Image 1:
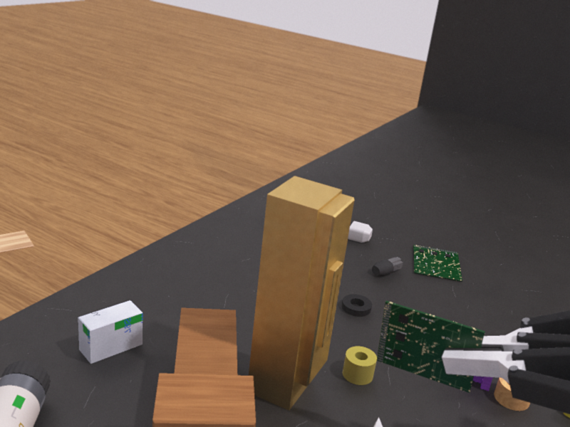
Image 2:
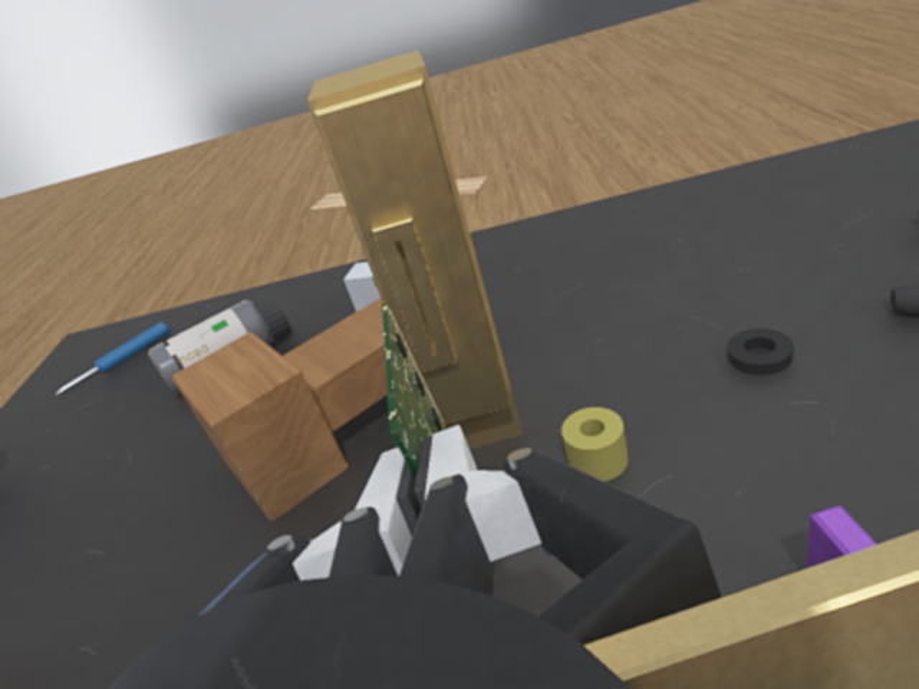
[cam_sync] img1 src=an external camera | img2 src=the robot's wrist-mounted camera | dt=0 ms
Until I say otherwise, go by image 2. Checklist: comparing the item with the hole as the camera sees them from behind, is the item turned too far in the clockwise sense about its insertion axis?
No

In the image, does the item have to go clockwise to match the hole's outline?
Yes.

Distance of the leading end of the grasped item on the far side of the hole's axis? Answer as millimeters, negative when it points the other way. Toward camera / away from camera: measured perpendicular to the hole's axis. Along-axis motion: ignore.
+3.2

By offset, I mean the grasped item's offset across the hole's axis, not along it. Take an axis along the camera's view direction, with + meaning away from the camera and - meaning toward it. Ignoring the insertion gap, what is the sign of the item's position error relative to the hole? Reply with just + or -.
+

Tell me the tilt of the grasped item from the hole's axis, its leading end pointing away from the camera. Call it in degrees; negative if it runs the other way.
+2

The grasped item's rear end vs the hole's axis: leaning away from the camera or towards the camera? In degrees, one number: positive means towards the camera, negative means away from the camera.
+2
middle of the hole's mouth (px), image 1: (332,305)
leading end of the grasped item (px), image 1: (381,331)
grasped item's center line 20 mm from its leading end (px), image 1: (411,341)
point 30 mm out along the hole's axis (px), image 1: (375,321)
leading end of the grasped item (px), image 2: (414,366)
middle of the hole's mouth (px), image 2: (417,301)
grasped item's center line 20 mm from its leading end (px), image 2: (419,404)
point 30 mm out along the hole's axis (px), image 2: (424,346)
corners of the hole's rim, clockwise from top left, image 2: (394,241), (400,239), (438,354), (433,356)
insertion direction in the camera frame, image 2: [-0.12, -0.53, 0.84]
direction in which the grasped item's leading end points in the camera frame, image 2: [-0.13, -0.50, 0.86]
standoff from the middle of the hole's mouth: 35.7 mm
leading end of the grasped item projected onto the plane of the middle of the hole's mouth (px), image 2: (408,310)
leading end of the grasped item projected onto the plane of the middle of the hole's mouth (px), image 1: (329,312)

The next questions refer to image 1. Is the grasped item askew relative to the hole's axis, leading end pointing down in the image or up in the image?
down

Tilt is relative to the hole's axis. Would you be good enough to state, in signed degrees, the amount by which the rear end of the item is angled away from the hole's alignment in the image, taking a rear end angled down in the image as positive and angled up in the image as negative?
-2°
